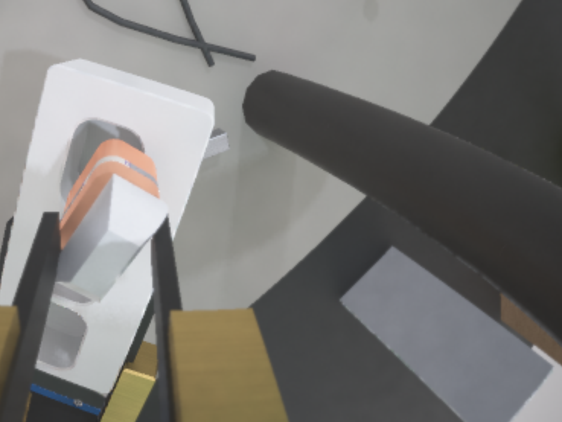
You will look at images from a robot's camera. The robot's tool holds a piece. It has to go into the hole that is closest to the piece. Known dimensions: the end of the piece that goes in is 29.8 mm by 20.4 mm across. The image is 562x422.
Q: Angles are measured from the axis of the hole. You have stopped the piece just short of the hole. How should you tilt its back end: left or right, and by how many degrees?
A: Left, 10°

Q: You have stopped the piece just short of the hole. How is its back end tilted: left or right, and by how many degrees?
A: Right, 10°

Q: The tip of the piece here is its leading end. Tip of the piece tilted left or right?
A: Left

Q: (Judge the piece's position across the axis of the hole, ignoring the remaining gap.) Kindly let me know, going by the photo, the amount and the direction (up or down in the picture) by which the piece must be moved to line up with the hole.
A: Up, 1.7 mm

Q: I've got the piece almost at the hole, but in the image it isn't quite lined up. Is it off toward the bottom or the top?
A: bottom

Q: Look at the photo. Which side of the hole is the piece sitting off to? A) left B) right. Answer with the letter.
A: B

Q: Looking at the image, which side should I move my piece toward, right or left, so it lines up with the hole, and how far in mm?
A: Left, 5.5 mm

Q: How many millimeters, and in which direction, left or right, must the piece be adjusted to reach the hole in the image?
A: 5.5 mm, left

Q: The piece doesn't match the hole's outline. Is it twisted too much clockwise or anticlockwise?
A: clockwise

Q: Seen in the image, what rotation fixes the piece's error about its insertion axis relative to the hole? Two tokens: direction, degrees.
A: anticlockwise 16

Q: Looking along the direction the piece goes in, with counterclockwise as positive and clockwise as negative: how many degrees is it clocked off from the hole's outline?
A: -16°

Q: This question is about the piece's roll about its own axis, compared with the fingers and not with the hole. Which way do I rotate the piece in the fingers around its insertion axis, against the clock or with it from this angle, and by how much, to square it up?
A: Against the clock, 32°

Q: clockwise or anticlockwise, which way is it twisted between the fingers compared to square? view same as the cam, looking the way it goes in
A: clockwise

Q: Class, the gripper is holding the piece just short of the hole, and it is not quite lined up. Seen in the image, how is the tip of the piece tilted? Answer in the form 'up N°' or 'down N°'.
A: up 5°

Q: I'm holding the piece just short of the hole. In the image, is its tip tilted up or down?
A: Up

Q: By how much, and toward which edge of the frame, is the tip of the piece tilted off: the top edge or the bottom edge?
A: 5° toward the top edge
